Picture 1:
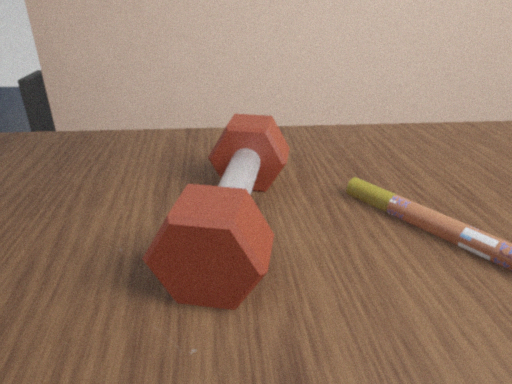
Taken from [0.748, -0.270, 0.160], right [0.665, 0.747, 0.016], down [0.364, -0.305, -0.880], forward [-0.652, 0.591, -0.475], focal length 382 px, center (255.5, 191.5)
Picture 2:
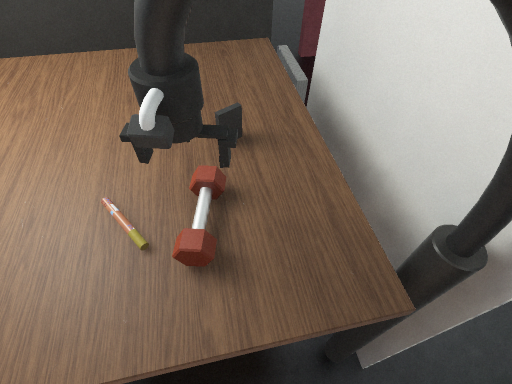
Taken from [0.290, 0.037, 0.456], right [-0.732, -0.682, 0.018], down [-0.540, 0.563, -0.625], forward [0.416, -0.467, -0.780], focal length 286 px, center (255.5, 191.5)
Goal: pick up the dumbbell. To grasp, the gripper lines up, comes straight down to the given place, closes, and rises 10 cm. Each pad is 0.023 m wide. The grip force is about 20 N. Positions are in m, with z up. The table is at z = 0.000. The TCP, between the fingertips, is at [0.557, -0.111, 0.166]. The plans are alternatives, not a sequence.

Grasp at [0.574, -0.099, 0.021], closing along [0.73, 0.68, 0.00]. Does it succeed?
Yes.

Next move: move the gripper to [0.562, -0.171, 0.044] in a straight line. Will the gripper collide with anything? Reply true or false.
true
